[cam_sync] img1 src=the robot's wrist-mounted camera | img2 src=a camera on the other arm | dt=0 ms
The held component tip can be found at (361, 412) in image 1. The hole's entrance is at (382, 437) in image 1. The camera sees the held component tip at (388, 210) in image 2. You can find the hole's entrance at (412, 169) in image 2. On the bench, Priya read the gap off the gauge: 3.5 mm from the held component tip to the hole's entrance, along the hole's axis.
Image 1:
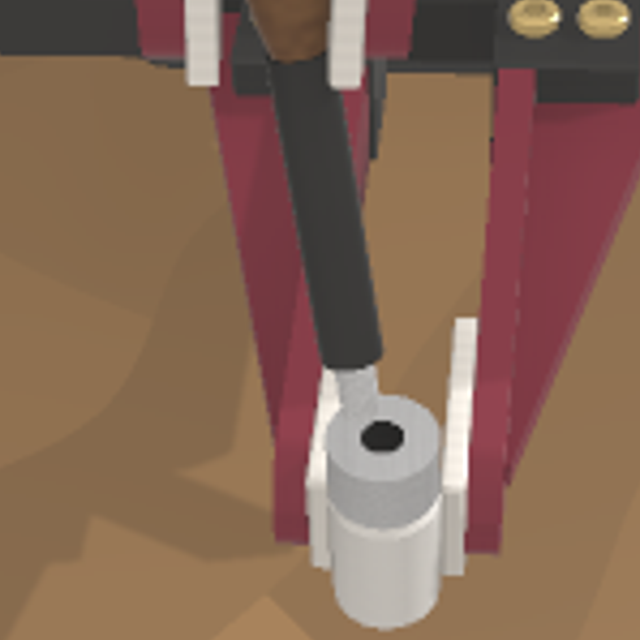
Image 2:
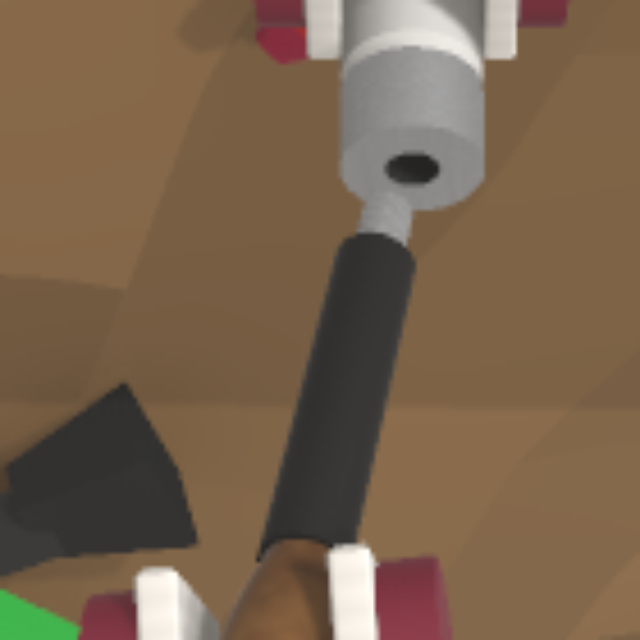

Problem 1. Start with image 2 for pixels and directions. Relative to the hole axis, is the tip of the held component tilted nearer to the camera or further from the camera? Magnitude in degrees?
16 degrees further
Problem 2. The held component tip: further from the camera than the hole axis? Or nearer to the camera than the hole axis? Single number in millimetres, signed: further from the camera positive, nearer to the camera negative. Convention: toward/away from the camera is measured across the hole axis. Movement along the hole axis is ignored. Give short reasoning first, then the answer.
Image 2: tip at (388, 210), hole at (412, 169)
Image 1: tip at (361, 412), hole at (382, 437)
Let g be the gap along the axis, d the offset away from image 2's camera, and s the offset to the right in image 2
s ≈ -1.8 mm
In image 2 it looks 2.9 mm out along the axis: 0.81 g + 0.59 d = 2.9
In image 1 it looks 2.3 mm out along the axis: 0.66 g - 0.75 d - 0.08 s = 2.3
Solving: g = 3.5 mm, d = 0.2 mm
Final answer: 0.2
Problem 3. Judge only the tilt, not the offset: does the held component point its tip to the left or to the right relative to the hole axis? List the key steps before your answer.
Tip at (388, 210)
30 mm back along its center line: (314, 517)
If it were straight, that would be at (388, 595)
The difference has a component of 70.4 px to the left
At about 15.87 px/mm, that's 70.4 / 15.87 = 4.4 mm
Its back end leans asin(4.4 / 30) = 8° that way, so its tip points to the right
Final answer: Right
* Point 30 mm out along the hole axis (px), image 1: (375, 185)
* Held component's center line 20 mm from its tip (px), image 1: (326, 209)
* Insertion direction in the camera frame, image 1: [0.07, 0.63, 0.78]
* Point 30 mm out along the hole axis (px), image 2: (415, 545)
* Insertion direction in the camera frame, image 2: [0.00, -0.89, 0.45]
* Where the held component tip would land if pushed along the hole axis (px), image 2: (388, 171)
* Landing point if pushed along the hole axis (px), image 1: (362, 437)
